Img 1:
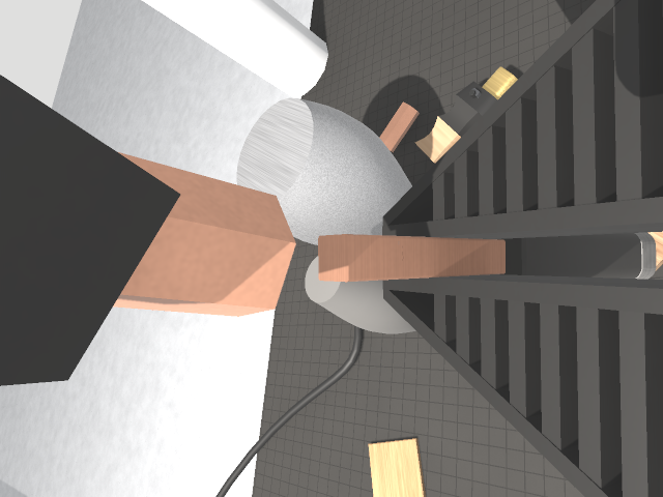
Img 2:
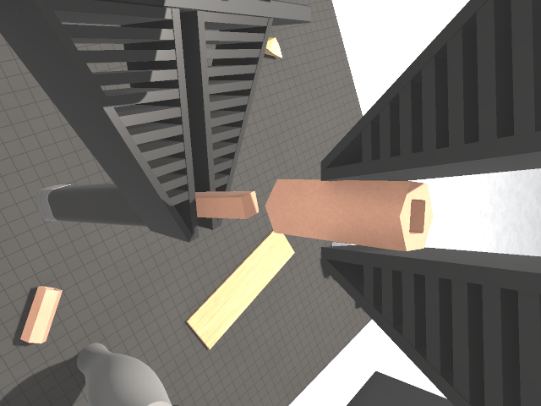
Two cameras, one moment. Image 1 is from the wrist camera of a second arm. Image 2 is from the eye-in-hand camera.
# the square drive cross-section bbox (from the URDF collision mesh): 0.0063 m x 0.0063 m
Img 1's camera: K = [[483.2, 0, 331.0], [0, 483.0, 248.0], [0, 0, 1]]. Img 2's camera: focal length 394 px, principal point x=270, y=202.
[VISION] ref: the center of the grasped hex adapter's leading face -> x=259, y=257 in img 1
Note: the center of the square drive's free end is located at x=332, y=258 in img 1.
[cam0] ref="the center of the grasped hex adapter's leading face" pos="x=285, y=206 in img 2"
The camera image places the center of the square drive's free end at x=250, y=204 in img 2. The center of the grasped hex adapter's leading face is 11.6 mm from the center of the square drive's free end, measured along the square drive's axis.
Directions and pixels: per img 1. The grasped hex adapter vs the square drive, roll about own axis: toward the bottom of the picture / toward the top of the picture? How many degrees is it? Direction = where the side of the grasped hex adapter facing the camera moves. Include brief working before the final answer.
Across its leading end, its midline runs from x=241, y=313 to x=277, y=200
Matched to the square drive, that would run from x=251, y=318 to x=266, y=198
So it's rolled about 19° toward the bottom of the picture
So: 19° down
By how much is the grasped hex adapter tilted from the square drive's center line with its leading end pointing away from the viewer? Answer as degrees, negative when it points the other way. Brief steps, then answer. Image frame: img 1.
If it were straight, the grasped hex adapter would be seen about 58° from end-on
It's seen about 59° from end-on
Its rear end leans 59 - 58 = 1° away from the viewer, so its leading end points toward the viewer
So: -1
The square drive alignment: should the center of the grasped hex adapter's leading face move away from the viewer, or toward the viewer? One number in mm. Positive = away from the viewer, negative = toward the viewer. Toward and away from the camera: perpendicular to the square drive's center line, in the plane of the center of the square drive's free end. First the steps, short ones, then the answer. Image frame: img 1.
Img 1: leading end at x=259, y=257, square drive at x=332, y=258
Img 2: leading end at x=285, y=206, square drive at x=250, y=204
Let g be the gap along the axis, d the offset away from img 1's camera, and s the offset downward in img 1
s ≈ -0.1 mm
In img 1 it looks 8.9 mm out along the axis: 0.76 g + 0.65 d = 8.9
In img 2 it looks 0.2 mm across the axis (down is positive): 0.95 d - 0.31 s = 0.2
Solving: g = 11.6 mm, d = 0.2 mm
So: -0.2
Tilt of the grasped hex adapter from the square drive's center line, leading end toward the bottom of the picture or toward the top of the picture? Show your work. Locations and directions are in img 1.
Leading end at x=259, y=257
10 mm back along its center line: x=180, y=244
If it were straight, that would be at x=179, y=258
The difference has a component of 14.0 px toward the top of the picture
At about 9.25 px/mm, that's 14.0 / 9.25 = 1.5 mm
Its rear end leans asin(1.5 / 10) = 9° that way, so its leading end points toward the bottom of the picture
So: Down
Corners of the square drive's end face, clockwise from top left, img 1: x=318, y=235, x=348, y=233, x=348, y=282, x=318, y=280
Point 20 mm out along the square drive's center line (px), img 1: x=194, y=259
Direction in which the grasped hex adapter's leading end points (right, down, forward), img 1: [0.75, 0.16, 0.64]
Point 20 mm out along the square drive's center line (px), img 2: x=313, y=205
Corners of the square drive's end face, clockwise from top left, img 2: x=241, y=197, x=255, y=190, x=259, y=212, x=245, y=219
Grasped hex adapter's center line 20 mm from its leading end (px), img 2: x=351, y=211
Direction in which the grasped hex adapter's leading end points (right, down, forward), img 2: [-0.72, -0.05, 0.69]
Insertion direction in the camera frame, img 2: [-0.81, -0.01, 0.58]
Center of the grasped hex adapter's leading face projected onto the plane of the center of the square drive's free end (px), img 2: x=250, y=205
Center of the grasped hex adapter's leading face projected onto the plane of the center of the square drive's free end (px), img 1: x=331, y=257
